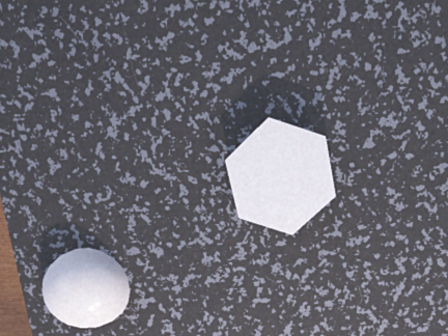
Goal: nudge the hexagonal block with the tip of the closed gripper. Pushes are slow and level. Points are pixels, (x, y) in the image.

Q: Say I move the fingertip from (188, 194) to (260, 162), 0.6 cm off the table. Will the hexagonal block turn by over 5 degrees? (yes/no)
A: yes
